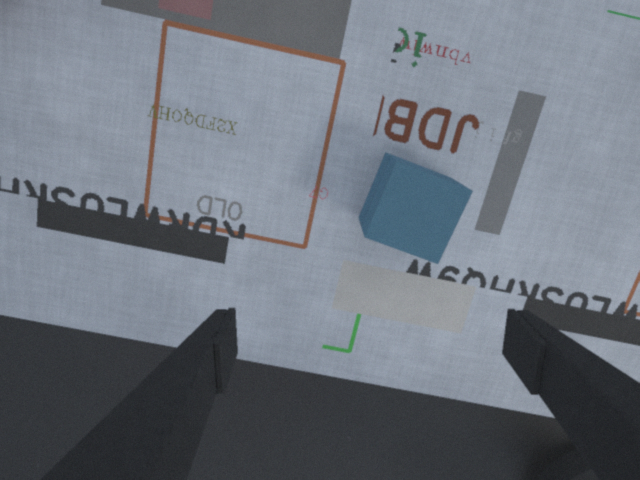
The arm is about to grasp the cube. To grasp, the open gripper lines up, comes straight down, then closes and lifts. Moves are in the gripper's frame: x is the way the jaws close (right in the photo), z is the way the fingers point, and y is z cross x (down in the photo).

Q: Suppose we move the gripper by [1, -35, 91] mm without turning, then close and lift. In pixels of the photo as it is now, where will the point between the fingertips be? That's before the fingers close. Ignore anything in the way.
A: [356, 182]

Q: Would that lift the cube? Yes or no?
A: No
